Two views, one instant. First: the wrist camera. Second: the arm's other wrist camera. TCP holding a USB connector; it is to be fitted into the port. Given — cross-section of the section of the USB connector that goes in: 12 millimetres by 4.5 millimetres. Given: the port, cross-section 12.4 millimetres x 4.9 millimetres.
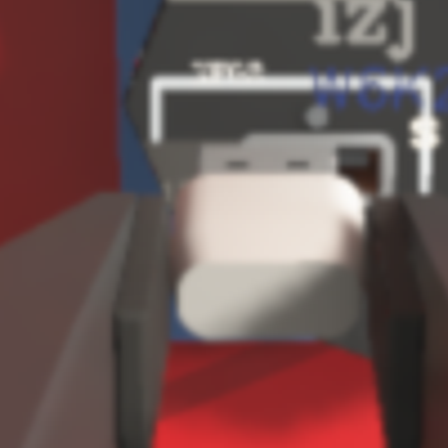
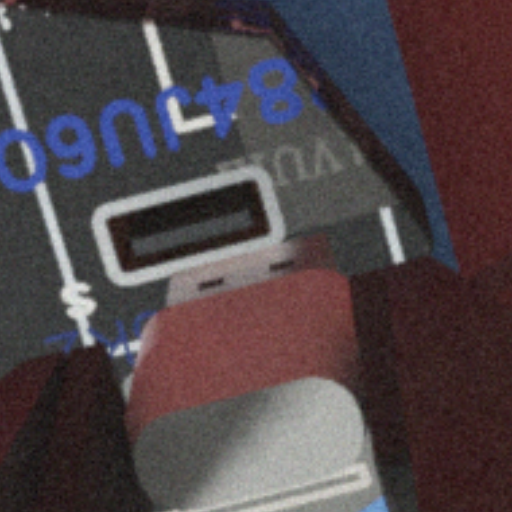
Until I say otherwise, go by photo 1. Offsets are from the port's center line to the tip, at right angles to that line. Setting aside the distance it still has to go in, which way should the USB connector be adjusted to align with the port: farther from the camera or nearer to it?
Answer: Farther
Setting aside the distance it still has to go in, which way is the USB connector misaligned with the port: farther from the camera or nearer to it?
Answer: Nearer
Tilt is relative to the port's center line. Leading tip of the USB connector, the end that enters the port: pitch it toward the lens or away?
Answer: Away
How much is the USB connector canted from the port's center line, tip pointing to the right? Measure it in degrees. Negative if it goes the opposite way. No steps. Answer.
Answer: 0
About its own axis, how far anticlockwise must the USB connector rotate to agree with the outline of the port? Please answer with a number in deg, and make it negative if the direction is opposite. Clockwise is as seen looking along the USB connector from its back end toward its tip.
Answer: 0
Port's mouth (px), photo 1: (316, 169)
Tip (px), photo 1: (266, 168)
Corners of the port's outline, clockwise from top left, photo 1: (251, 144), (382, 144), (381, 194), (251, 194)
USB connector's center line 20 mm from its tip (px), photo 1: (268, 246)
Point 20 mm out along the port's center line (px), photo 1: (322, 234)
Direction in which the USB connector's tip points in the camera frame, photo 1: [-0.01, -0.32, 0.95]
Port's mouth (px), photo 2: (188, 226)
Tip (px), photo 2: (256, 279)
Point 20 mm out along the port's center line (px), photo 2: (179, 318)
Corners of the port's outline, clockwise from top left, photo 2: (103, 217), (256, 176), (273, 234), (121, 275)
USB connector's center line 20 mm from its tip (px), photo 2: (251, 375)
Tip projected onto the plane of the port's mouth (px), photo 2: (255, 241)
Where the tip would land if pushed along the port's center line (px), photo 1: (266, 143)
